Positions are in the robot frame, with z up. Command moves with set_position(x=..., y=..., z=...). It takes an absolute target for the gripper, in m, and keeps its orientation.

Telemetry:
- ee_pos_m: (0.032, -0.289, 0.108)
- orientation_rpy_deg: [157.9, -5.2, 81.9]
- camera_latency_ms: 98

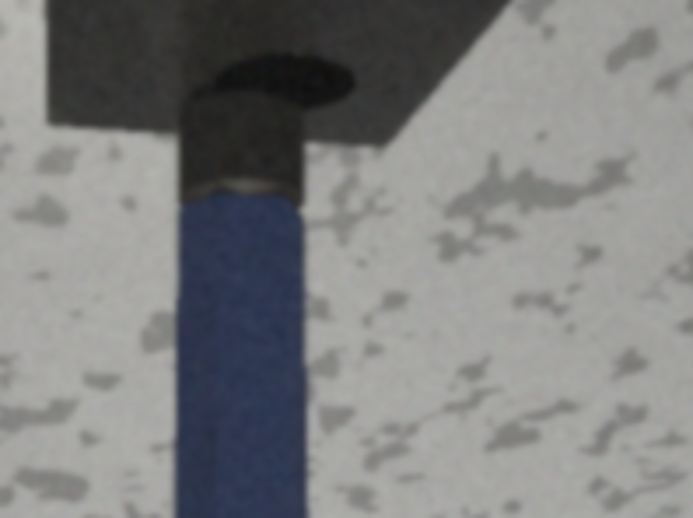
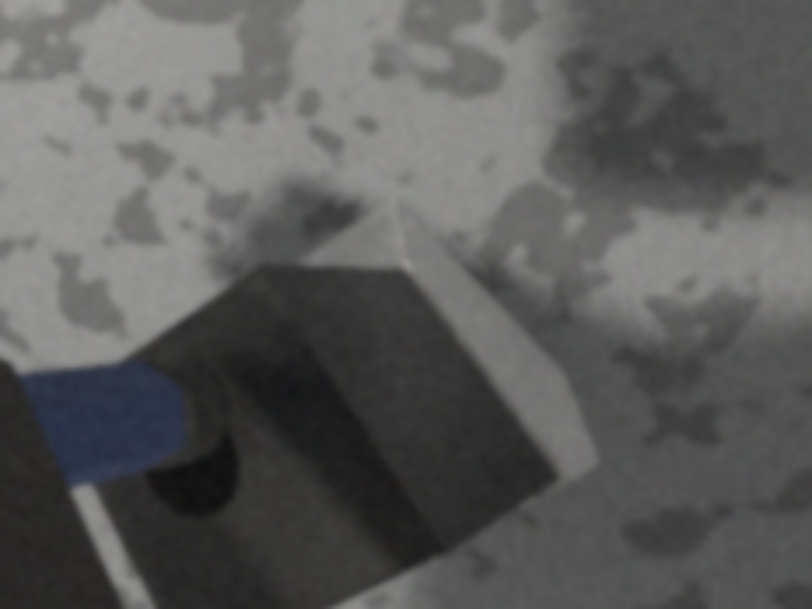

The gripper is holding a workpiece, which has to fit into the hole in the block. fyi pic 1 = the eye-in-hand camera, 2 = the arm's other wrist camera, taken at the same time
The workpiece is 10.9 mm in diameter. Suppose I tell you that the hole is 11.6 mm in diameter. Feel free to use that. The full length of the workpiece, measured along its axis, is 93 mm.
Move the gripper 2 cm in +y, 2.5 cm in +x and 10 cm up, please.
set_position(x=0.057, y=-0.269, z=0.208)
